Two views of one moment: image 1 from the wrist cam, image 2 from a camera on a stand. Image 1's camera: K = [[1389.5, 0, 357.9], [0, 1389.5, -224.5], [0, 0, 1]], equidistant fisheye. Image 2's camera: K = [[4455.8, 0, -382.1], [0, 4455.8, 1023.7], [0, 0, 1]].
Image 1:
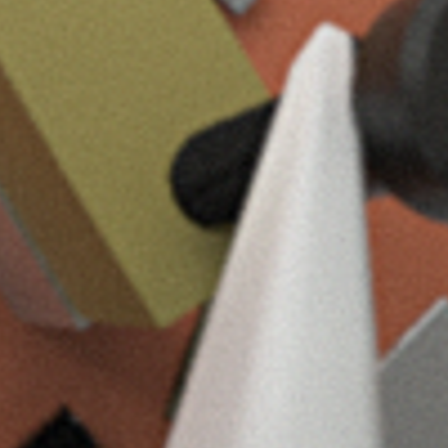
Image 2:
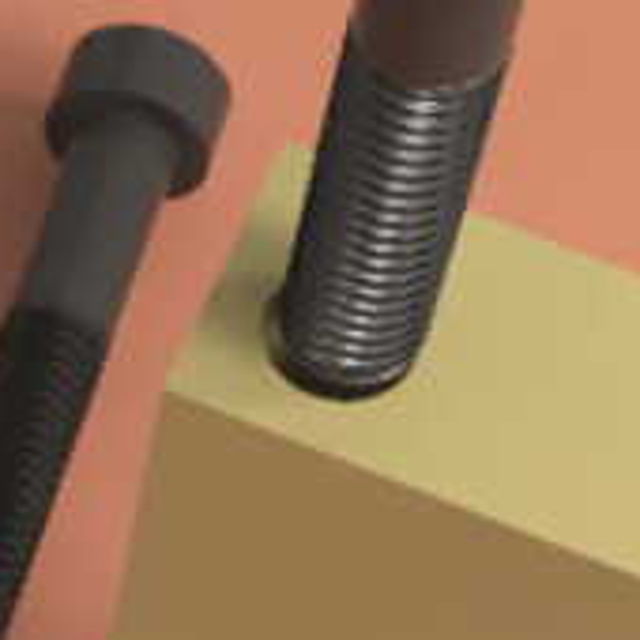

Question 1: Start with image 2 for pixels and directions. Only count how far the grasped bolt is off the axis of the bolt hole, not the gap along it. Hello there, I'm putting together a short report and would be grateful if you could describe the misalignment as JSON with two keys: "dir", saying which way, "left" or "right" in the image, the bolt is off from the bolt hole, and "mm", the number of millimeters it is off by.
{"dir": "right", "mm": 0.8}
